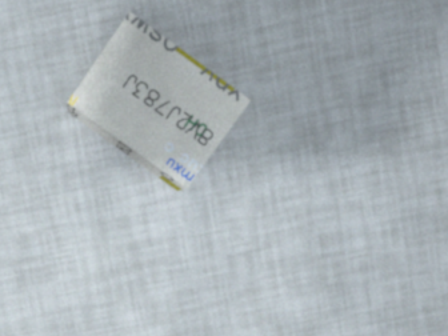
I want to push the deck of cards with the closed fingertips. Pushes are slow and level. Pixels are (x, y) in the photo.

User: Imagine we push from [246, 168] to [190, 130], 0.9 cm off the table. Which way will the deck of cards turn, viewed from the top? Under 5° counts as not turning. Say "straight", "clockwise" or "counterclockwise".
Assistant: straight
